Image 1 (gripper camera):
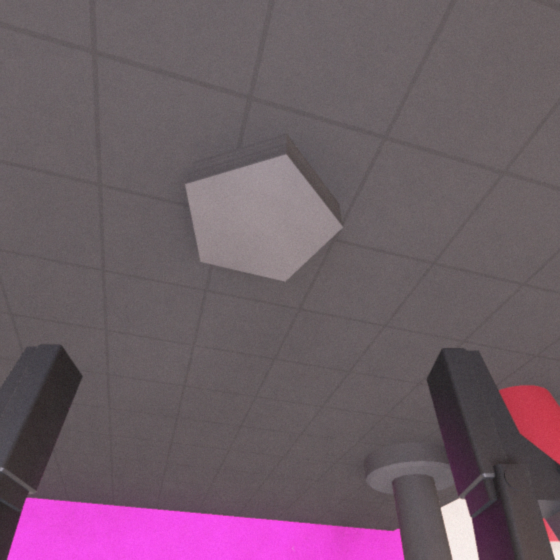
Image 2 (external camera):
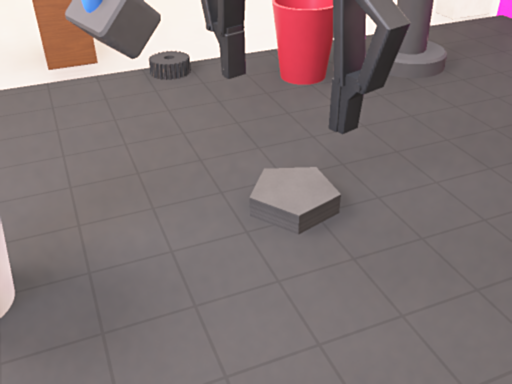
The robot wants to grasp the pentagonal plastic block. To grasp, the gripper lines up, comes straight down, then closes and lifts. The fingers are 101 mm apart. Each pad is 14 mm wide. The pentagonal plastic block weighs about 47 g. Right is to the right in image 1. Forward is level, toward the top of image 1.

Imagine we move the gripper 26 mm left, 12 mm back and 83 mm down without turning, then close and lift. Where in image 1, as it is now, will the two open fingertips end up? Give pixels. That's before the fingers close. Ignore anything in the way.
(95, 215) and (320, 216)

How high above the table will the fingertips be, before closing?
9 mm

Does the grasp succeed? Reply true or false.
false
